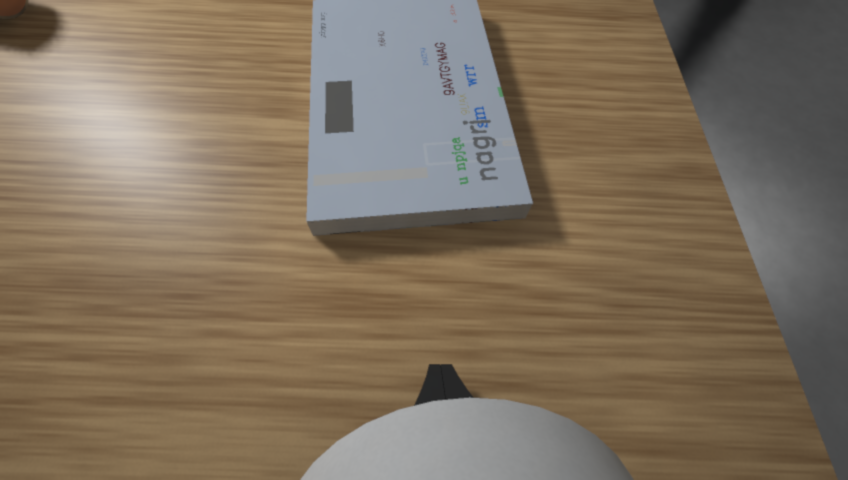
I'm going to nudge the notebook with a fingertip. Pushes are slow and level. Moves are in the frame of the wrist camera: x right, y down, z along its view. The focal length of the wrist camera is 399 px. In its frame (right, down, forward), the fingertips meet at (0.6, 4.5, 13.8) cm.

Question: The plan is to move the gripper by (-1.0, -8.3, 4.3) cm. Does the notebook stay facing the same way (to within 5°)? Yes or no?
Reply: Yes
